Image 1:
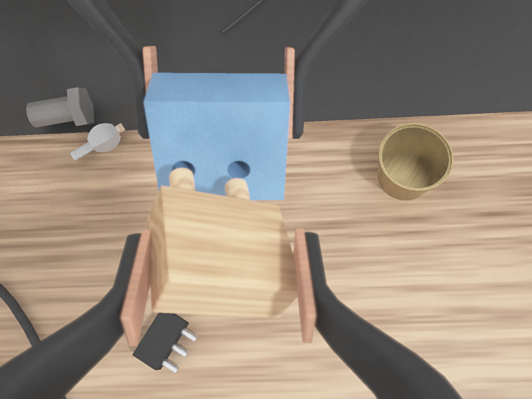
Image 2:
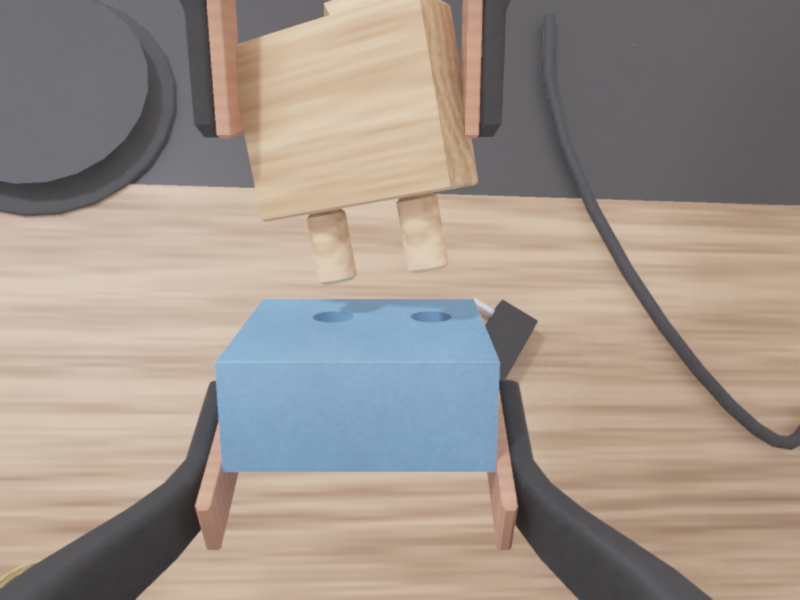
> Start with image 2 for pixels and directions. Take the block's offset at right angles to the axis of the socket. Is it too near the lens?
Yes

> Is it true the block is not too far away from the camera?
Yes

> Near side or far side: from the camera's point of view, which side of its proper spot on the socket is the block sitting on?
Near side

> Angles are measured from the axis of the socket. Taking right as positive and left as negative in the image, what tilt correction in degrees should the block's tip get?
-10°

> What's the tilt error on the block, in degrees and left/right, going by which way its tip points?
10° right

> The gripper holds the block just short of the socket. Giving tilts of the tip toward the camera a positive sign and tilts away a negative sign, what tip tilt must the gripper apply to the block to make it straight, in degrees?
-6°

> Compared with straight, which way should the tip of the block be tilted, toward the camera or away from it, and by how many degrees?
Away from the camera, 6°
